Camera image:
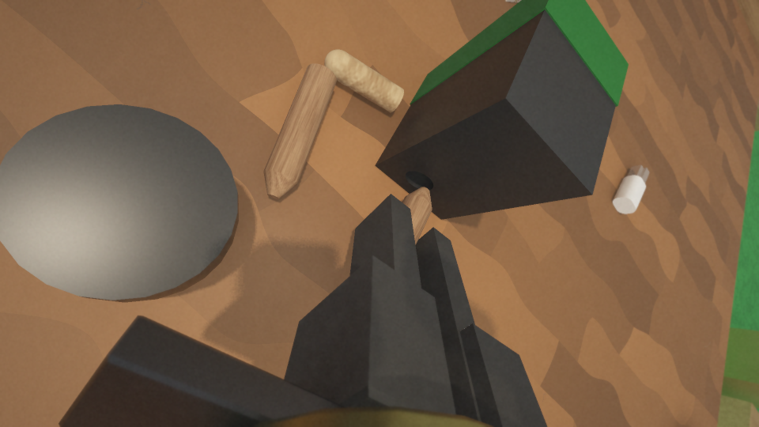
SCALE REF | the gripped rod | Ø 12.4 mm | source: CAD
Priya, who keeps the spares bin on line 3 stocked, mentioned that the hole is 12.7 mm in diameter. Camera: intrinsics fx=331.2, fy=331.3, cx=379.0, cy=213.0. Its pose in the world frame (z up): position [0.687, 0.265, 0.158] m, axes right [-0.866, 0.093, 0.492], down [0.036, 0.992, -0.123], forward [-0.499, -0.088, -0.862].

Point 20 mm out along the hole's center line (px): (399, 220)
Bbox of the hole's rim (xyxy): [405, 171, 433, 190]
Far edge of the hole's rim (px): (416, 187)
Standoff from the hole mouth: 2 mm
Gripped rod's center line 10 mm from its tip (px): (415, 209)
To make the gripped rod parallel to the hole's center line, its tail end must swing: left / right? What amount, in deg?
Left, 0.4°
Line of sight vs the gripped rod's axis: 61.3°
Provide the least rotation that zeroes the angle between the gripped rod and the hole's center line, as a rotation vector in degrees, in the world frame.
[0, 0, 0]
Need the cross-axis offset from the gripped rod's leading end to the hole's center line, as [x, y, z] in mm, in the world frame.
[2.9, -2.2, -1.2]
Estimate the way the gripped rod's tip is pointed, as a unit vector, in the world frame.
[-0.59, -0.80, 0.00]
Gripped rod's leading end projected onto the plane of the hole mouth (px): (427, 185)
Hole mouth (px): (419, 180)
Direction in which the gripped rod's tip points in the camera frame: [0.44, -0.82, 0.37]
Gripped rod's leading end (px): (425, 189)
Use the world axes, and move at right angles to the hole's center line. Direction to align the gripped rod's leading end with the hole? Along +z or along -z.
-z
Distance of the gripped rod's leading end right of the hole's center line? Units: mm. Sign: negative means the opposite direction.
4
